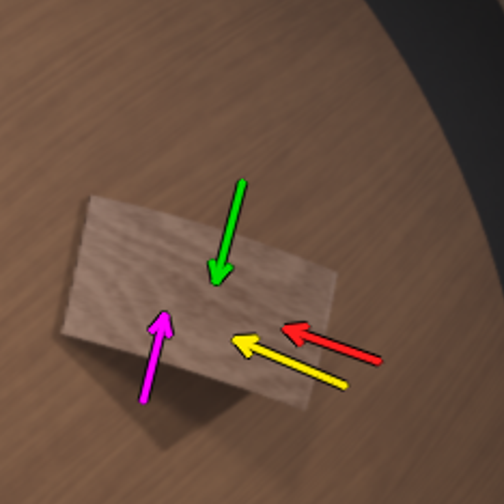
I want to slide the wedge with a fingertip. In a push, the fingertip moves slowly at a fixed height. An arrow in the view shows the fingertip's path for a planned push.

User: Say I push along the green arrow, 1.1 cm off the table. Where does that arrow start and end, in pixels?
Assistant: From (242, 182) to (216, 281)

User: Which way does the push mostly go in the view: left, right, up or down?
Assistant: down

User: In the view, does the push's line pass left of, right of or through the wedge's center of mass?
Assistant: Left of it

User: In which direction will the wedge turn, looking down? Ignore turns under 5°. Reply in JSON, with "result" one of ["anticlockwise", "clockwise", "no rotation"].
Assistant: {"result": "anticlockwise"}
